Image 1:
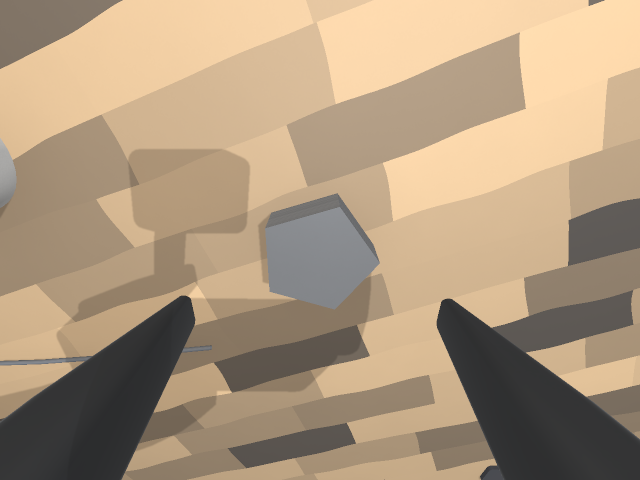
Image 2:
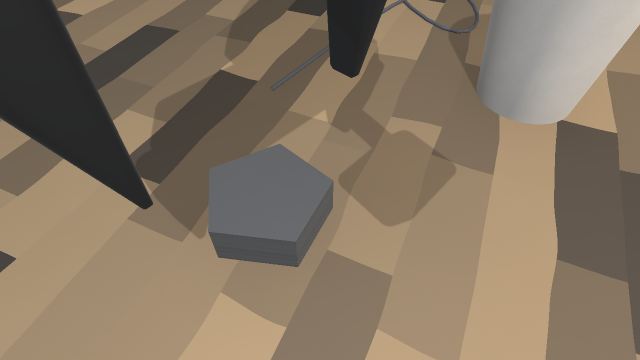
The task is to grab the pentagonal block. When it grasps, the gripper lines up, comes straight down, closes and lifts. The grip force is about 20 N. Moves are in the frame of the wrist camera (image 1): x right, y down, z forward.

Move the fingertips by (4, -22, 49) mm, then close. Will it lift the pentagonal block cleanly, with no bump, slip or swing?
Yes
